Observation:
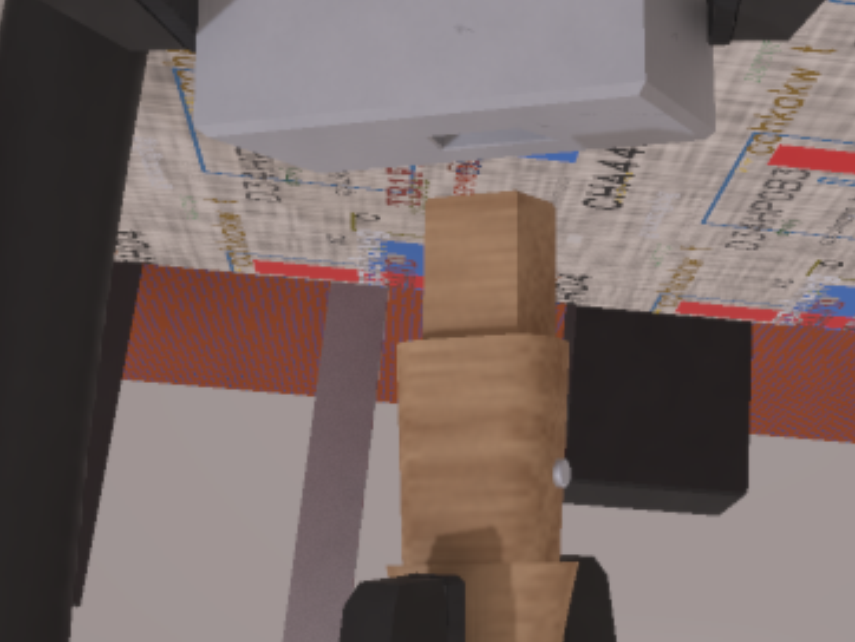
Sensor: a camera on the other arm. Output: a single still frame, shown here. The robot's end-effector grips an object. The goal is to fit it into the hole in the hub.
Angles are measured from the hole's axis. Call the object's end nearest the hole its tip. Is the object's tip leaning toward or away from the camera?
It's leaning away from the camera.
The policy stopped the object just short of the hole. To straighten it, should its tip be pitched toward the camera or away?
Its tip should be pitched toward the camera.
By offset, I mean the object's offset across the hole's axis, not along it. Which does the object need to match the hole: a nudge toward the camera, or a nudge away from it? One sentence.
It needs a nudge away from the camera.
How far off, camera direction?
10.0 mm too close to the camera.
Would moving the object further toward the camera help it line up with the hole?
No
